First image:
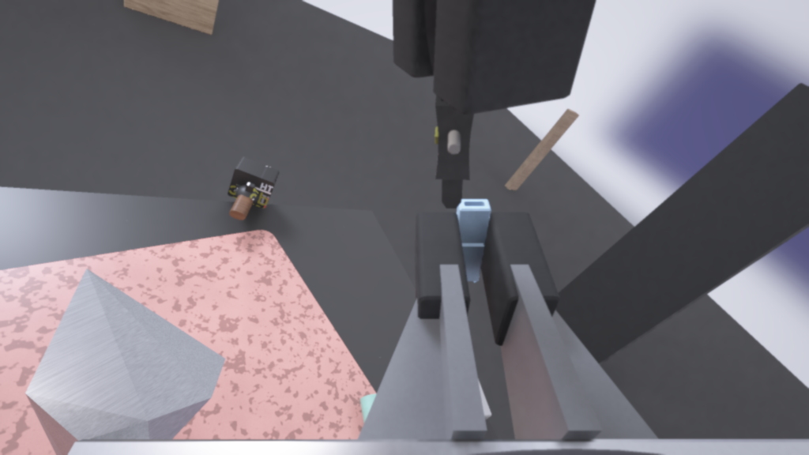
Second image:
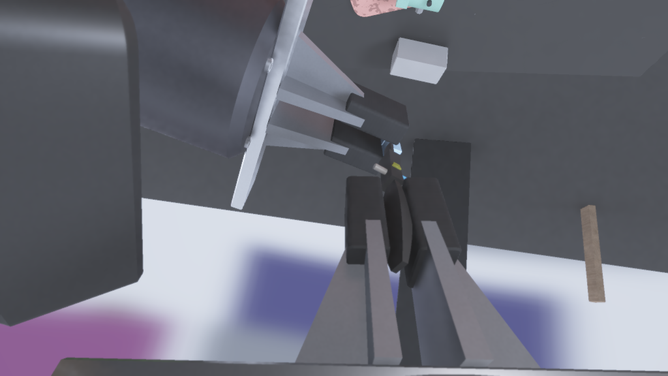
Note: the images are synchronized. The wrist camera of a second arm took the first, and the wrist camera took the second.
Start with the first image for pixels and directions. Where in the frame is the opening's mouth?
[474, 203]
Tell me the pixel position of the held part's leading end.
[451, 207]
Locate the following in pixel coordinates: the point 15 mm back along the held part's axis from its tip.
[453, 150]
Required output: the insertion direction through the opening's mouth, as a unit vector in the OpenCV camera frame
[0.00, 0.78, 0.63]
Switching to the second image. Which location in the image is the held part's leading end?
[388, 145]
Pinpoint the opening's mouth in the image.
[392, 157]
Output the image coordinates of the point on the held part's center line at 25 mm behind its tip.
[391, 184]
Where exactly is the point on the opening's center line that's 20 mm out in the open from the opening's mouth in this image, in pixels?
[399, 190]
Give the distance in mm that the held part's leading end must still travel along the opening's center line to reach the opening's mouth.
3 mm
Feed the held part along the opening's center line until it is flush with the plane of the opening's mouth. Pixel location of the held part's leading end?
[387, 140]
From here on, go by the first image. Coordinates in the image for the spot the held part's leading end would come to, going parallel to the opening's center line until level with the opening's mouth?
[450, 219]
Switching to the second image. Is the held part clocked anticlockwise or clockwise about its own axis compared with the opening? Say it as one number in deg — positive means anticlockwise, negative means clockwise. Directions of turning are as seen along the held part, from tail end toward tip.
-5.9
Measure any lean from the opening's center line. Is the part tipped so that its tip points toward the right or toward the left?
Its tip points toward the right.
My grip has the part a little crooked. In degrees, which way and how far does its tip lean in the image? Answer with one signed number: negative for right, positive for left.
-2.6°
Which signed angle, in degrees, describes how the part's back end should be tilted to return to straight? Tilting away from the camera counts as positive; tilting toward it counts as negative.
+6.3°
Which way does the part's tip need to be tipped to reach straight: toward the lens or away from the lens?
Toward the lens, by 6.3°.
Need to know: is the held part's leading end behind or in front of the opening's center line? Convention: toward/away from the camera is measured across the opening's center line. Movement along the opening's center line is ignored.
in front
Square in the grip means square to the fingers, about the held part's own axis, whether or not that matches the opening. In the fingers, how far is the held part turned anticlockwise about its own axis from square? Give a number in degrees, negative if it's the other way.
-28.2
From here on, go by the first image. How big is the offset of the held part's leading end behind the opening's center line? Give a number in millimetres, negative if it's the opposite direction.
-7
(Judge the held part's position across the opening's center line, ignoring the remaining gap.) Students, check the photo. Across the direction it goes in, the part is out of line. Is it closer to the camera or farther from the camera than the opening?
Closer
